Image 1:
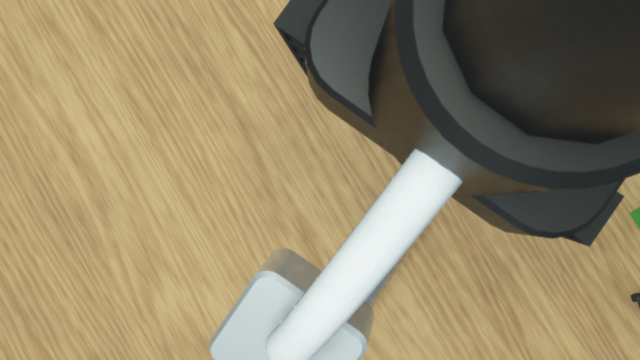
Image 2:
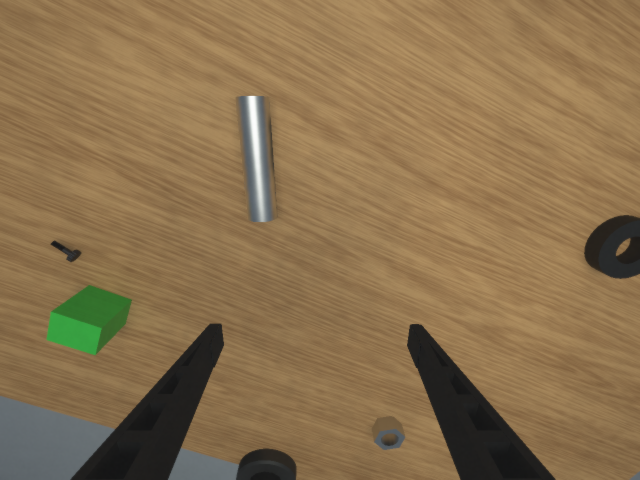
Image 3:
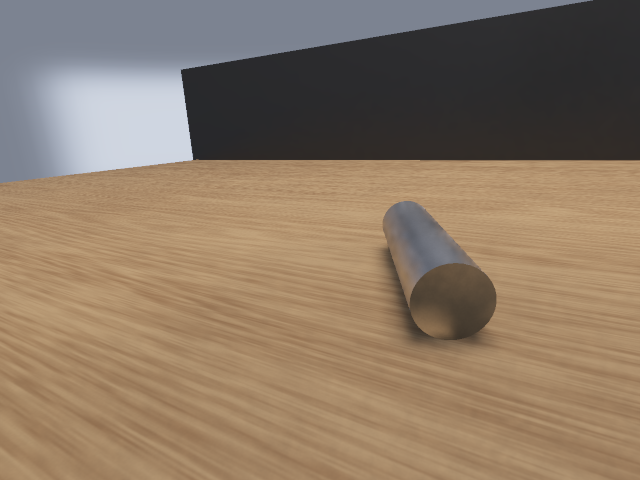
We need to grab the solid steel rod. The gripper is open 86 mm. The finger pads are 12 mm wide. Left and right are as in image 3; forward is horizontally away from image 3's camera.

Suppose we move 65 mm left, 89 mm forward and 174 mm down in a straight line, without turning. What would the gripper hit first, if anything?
Nothing
